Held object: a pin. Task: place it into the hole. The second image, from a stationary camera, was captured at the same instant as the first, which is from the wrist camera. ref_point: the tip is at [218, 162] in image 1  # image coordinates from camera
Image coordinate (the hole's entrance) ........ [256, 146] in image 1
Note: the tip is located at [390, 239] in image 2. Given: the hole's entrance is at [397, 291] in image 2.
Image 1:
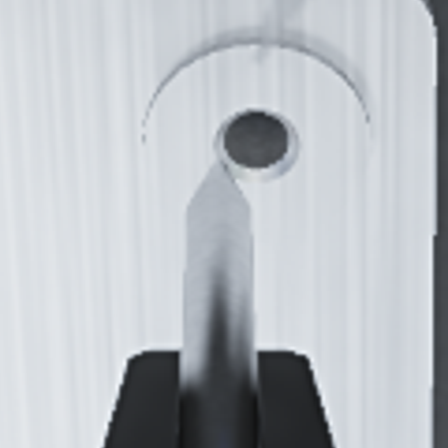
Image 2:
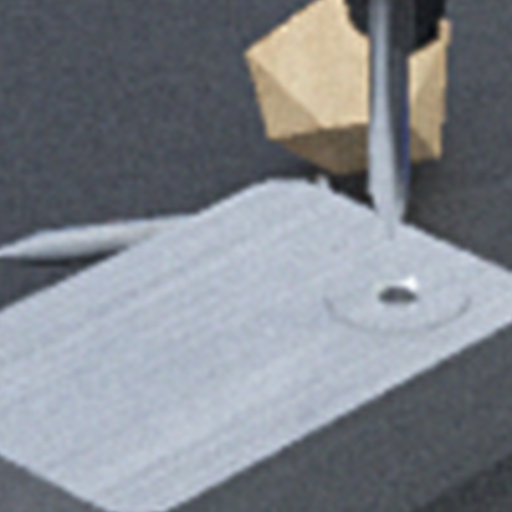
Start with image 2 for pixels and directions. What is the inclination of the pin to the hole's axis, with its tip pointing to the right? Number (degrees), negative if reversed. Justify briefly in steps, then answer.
Tip at [390, 239]
30 mm back along its center line: [388, 38]
If it were straight, that would be at [388, 38]
The difference has a component of 0.0 px to the right
At about 7.69 px/mm, that's 0.0 / 7.69 = 0.0 mm
Its tail end leans asin(0.0 / 30) = 0° that way
Answer: 0

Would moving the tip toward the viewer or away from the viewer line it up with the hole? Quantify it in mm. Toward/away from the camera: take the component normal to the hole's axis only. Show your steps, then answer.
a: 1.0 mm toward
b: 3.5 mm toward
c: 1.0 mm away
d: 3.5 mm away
Image 2: tip at [390, 239], hole at [397, 291]
Image 1: tip at [218, 162], hole at [256, 146]
Let g be the gap along the axis, d the offset away from image 2's camera, and s the offset to the right in image 2
s ≈ -0.8 mm
In image 2 it looks 6.9 mm out along the axis: 0.87 g + 0.5 d = 6.9
In image 1 it looks 1.3 mm out along the axis: 0.51 g - 0.62 d - 0.59 s = 1.3
Solving: g = 5.9 mm, d = 3.5 mm
Answer: b
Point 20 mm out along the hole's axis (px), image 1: [260, 282]
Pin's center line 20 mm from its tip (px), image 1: [218, 306]
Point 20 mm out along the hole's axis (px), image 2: [396, 159]
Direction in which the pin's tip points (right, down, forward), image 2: [0.03, 0.87, 0.50]
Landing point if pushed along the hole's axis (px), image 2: [391, 277]
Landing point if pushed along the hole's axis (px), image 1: [218, 125]

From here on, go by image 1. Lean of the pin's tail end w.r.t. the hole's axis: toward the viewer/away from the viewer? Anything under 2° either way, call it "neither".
neither
